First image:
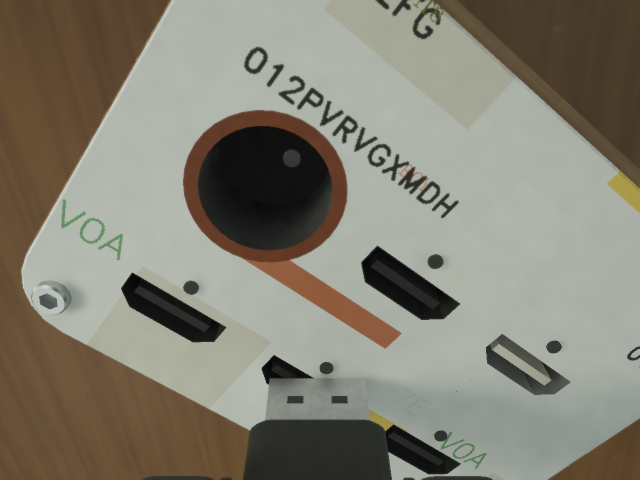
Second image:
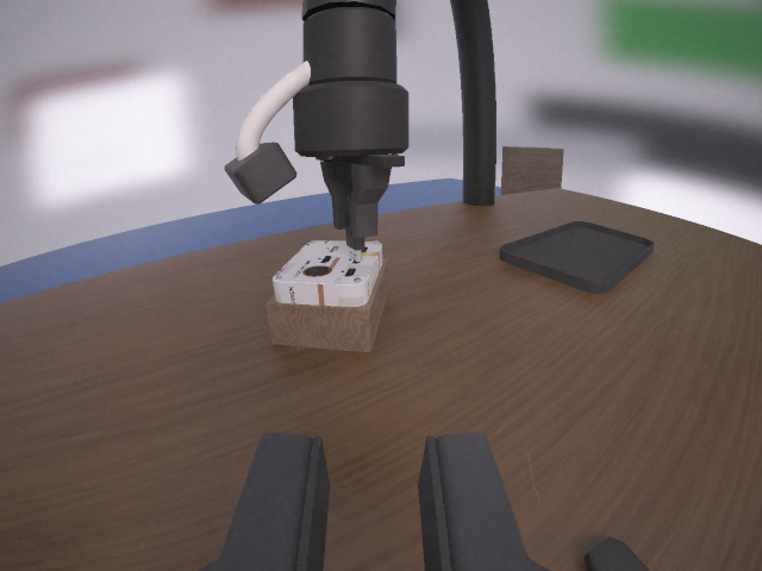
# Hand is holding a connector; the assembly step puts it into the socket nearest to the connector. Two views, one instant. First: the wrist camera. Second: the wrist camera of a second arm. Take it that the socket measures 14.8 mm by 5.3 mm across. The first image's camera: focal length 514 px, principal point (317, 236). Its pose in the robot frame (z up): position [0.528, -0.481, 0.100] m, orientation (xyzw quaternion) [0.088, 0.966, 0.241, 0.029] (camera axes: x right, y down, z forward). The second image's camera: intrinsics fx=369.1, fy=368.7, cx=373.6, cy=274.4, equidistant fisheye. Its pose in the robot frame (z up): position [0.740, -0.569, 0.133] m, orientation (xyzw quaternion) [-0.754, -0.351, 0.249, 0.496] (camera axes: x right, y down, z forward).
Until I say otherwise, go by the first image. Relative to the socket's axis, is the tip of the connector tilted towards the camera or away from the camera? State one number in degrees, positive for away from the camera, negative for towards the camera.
-1
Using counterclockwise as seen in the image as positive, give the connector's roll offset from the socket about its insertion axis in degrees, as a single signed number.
37
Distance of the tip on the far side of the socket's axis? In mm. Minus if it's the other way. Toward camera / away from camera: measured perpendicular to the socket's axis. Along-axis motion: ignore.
0
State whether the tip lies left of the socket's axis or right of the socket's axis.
Right
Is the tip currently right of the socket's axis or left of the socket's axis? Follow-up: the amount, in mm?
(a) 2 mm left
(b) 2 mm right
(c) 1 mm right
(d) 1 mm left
b
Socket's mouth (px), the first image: (304, 388)
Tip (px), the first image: (317, 388)
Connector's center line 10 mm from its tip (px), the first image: (317, 445)
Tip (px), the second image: (355, 259)
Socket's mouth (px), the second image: (357, 260)
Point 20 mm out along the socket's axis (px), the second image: (356, 232)
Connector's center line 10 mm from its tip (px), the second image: (355, 245)
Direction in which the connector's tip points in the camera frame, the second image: [0.02, 0.93, 0.37]
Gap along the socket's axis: 0 mm
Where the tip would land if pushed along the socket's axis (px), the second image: (355, 259)
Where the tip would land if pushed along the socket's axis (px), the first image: (317, 387)
